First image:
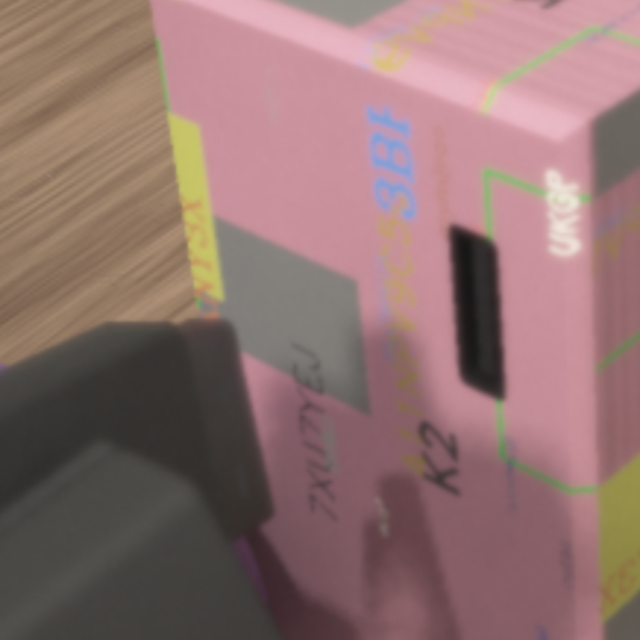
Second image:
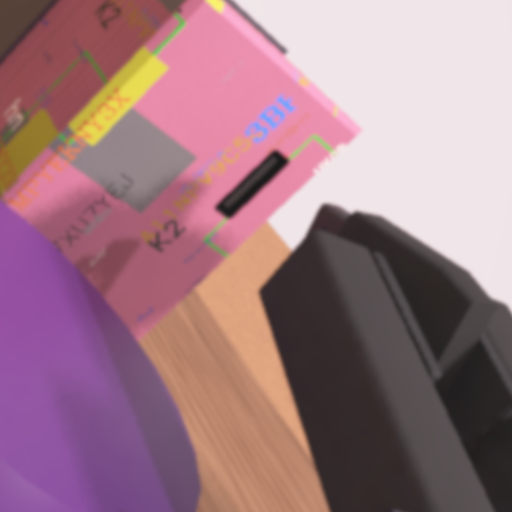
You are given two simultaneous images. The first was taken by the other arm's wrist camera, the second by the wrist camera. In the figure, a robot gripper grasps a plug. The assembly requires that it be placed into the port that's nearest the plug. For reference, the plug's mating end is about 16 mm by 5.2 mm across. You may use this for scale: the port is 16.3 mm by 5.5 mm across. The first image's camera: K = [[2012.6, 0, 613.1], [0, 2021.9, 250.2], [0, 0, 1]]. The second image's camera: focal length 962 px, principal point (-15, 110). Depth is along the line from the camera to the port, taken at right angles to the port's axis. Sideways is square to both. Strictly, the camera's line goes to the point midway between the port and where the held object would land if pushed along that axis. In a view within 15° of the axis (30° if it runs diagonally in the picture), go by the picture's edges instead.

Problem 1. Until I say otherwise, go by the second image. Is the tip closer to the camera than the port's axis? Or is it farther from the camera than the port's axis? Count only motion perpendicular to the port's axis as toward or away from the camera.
closer
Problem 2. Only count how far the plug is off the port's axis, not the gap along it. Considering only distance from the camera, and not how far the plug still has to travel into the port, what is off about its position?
It is too close to the camera
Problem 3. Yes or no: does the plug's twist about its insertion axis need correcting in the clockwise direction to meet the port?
Yes
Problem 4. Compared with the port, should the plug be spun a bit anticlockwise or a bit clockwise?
clockwise
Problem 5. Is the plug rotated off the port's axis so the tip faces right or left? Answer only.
left
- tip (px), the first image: (231, 418)
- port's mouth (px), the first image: (477, 314)
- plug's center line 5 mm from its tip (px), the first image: (186, 443)
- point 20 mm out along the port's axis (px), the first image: (304, 434)
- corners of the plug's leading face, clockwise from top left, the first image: (183, 317), (235, 317), (279, 519), (227, 515)
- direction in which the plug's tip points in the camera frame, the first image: [0.50, -0.29, 0.82]
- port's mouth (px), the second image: (252, 184)
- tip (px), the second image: (309, 245)
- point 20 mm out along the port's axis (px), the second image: (304, 250)
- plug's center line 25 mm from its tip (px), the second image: (432, 334)
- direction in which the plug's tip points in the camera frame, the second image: [-0.43, -0.40, 0.81]
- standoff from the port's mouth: 23.5 mm
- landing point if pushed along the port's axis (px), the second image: (246, 167)
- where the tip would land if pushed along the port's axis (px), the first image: (439, 279)
